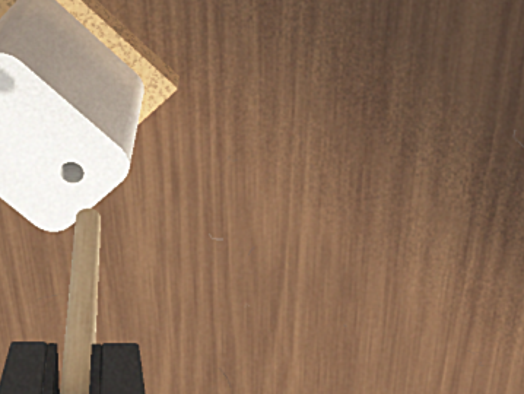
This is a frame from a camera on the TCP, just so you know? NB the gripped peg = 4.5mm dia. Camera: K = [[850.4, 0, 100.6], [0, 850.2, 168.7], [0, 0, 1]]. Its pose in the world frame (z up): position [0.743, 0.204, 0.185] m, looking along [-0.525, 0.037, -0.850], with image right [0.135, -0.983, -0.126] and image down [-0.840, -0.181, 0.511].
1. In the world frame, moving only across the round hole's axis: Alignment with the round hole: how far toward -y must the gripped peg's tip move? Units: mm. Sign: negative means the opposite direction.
-5.7
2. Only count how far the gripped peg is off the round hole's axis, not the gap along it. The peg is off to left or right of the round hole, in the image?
Right
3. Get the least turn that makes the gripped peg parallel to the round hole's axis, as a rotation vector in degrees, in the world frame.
[-6, 0, 0]
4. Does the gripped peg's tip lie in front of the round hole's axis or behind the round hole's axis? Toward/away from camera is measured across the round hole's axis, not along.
in front
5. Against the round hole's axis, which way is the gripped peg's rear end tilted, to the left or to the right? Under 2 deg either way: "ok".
right
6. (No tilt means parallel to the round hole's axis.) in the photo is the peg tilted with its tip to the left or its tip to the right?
left
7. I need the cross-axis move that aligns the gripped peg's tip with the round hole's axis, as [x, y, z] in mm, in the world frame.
[-4.4, 5.7, 0.0]
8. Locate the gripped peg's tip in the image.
(88, 218)
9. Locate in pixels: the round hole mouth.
(71, 172)
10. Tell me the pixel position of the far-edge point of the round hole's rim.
(69, 182)
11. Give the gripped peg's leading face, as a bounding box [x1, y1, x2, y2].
[75, 208, 100, 228]
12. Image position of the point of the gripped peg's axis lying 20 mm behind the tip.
(83, 291)
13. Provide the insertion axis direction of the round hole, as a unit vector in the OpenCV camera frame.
[0.13, -0.51, 0.85]
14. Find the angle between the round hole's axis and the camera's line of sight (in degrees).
32.5
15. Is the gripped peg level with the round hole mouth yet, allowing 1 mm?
no
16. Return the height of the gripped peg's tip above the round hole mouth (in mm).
21.0
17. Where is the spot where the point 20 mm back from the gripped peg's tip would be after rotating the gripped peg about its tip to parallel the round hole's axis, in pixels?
(70, 290)
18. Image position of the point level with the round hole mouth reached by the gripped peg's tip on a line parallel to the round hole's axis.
(103, 158)
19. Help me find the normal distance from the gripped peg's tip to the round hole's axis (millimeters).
7.2
